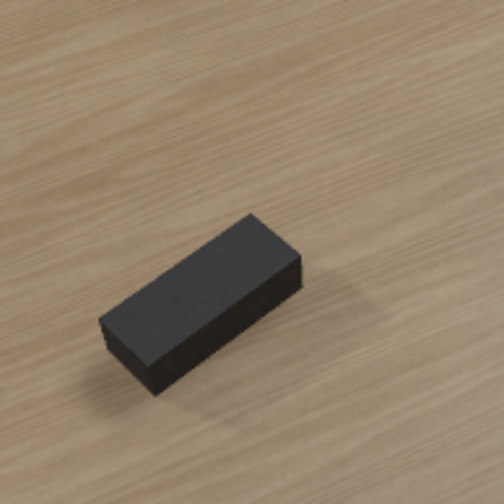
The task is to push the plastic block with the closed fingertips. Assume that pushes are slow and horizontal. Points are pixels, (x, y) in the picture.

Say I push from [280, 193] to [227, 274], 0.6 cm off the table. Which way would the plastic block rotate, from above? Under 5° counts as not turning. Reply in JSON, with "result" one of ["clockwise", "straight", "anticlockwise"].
{"result": "straight"}
